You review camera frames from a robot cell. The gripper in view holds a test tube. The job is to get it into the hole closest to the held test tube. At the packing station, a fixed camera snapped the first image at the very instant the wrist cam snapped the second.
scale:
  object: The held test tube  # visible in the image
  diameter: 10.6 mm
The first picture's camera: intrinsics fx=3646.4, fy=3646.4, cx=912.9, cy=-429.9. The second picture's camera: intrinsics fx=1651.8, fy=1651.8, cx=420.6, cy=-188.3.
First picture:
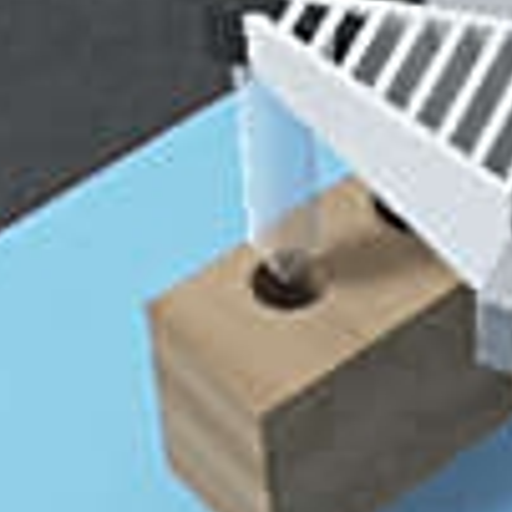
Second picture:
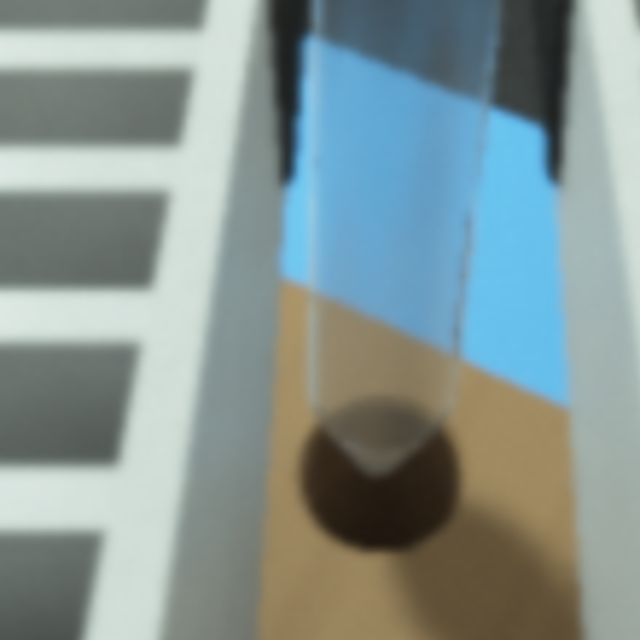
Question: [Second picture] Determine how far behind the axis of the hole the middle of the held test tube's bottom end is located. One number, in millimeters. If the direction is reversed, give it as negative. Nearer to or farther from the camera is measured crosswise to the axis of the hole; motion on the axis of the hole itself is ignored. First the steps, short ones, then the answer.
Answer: The second picture: tip at (377, 458), hole at (382, 472)
The first picture: tip at (287, 273), hole at (291, 278)
Let g be the gap along the axis, d the offset away from the second picture's camera, and s the offset to the right in the second picture
s ≈ -0.3 mm
In the second picture it looks 1.0 mm out along the axis: 0.51 g + 0.86 d = 1.0
In the first picture it looks -0.5 mm across the axis (right is positive): -0.9 d + 0.44 s = -0.5
Solving: g = 1.3 mm, d = 0.4 mm
Final answer: 0.4

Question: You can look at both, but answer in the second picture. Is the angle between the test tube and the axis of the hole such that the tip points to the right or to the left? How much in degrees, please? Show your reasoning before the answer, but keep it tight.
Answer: Tip at (377, 458)
30 mm back along its center line: (394, 187)
If it were straight, that would be at (369, 190)
The difference has a component of 25.5 px to the right
At about 15.96 px/mm, that's 25.5 / 15.96 = 1.6 mm
Its back end leans asin(1.6 / 30) = 3° that way, so its tip points to the left
Final answer: left, 3 degrees
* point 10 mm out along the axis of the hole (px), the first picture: (286, 235)
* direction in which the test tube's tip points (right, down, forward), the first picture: [-0.05, 0.81, 0.58]
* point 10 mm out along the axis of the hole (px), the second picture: (380, 394)
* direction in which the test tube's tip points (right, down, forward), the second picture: [-0.05, 0.80, 0.60]
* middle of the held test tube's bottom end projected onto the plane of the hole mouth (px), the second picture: (377, 469)
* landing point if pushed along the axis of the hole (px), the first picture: (288, 279)
